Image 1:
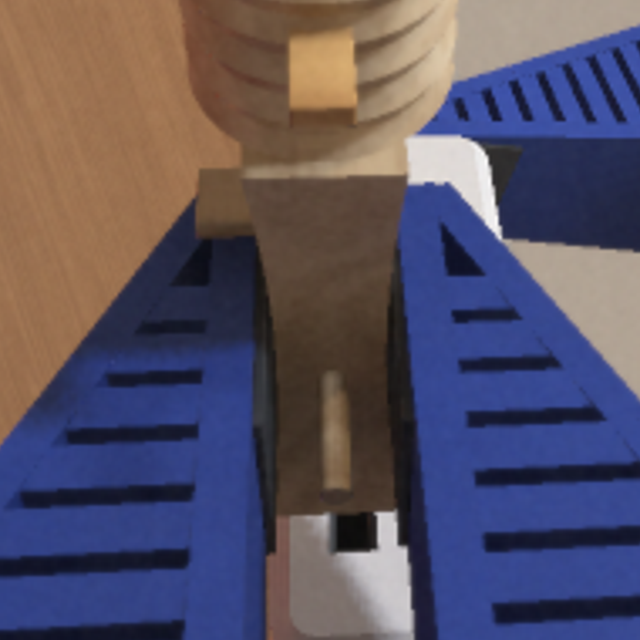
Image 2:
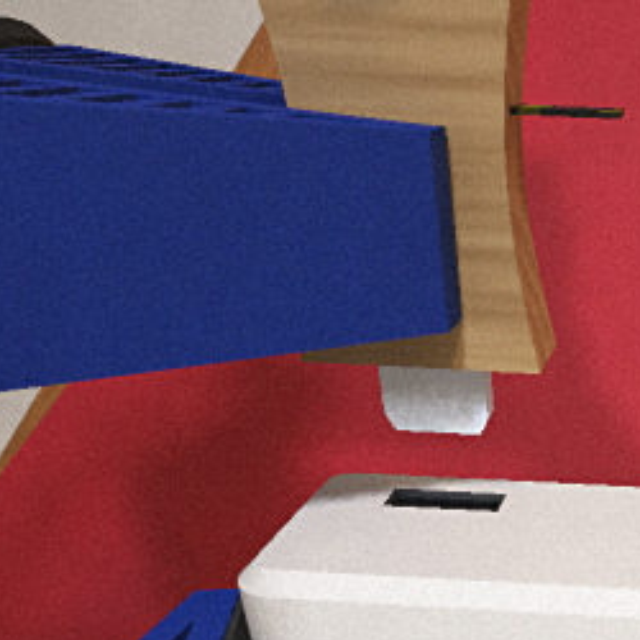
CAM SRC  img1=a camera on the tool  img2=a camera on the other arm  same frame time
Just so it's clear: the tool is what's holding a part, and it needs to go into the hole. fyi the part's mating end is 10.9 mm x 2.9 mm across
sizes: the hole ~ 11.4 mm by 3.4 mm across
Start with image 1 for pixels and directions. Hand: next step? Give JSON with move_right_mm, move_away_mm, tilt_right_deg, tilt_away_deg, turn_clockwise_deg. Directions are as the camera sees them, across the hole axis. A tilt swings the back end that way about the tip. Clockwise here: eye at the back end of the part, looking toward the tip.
{"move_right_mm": 1.5, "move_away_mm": 0.1, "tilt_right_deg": 0, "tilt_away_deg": 0, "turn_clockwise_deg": 0}
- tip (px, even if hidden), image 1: (334, 450)
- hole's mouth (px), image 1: (351, 494)
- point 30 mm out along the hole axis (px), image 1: (347, 287)
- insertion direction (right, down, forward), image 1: [-0.03, 0.70, 0.71]
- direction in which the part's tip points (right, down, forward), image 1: [-0.03, 0.70, 0.71]
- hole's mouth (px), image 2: (445, 499)
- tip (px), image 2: (441, 428)
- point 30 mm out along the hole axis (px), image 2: (414, 205)
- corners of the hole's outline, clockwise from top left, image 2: (399, 490), (500, 496), (493, 509), (389, 503)
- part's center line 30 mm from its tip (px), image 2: (409, 110)
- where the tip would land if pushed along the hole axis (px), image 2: (448, 494)
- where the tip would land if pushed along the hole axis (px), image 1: (336, 496)
